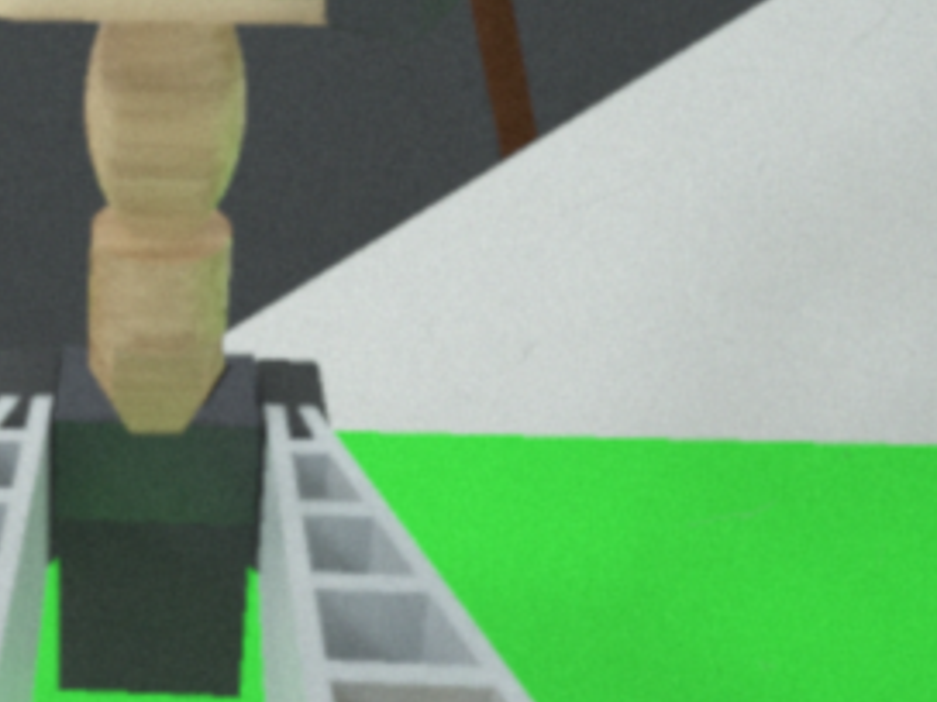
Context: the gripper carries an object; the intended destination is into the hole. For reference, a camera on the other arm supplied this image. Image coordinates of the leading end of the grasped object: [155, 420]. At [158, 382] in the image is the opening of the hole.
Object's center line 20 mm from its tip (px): [160, 267]
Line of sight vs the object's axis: 50.3°
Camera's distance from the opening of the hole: 15.9 cm
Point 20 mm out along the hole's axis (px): [163, 236]
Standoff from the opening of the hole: 2 mm
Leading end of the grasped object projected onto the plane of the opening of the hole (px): [155, 432]
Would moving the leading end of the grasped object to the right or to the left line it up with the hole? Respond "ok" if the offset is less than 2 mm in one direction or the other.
ok
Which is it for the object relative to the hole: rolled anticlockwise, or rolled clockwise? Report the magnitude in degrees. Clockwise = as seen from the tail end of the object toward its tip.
2.3° anticlockwise
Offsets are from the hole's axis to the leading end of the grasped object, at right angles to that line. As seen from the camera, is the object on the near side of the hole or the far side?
near
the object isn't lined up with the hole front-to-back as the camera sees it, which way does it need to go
back, away from the camera
